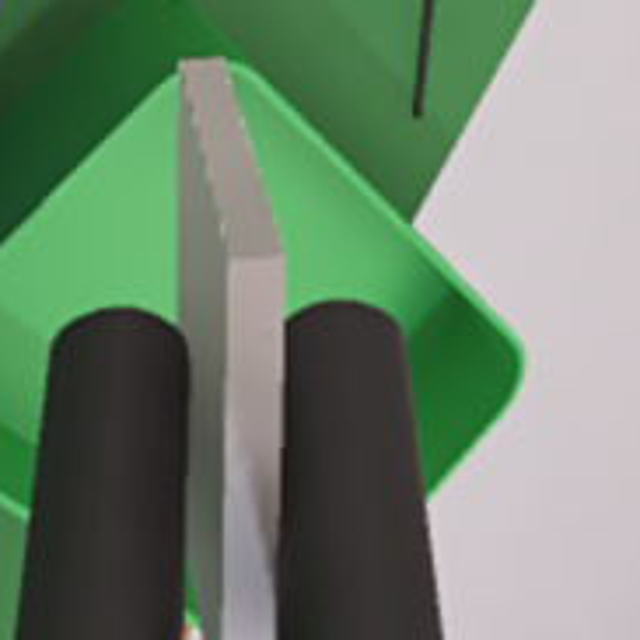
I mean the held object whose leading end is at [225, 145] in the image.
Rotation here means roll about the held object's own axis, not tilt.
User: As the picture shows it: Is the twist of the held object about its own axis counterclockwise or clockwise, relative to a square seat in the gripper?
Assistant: counterclockwise
